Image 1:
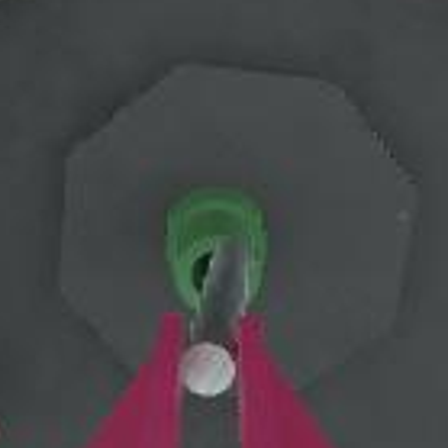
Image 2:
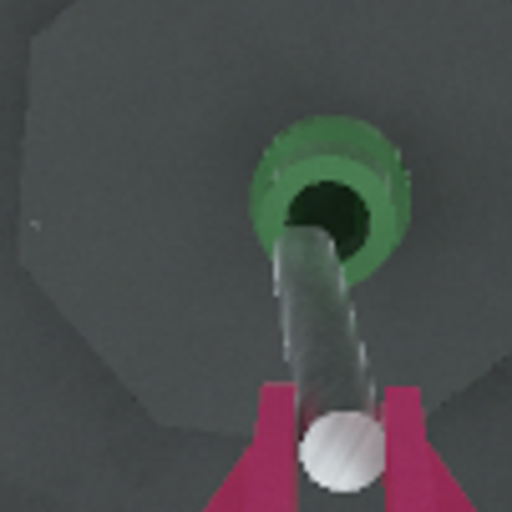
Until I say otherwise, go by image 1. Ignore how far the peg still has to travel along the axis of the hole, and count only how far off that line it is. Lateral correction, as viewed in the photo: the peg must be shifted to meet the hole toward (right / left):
Left
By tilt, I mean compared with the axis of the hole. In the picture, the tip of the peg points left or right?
right
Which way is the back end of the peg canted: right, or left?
It's canted left.
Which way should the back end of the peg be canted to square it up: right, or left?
It should be canted right.
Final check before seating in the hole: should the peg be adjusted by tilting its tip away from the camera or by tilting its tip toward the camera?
It should be adjusted by tilting its tip 6.3° toward the camera.
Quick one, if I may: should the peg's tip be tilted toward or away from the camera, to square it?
Toward
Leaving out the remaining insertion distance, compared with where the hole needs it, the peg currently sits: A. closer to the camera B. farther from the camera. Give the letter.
A
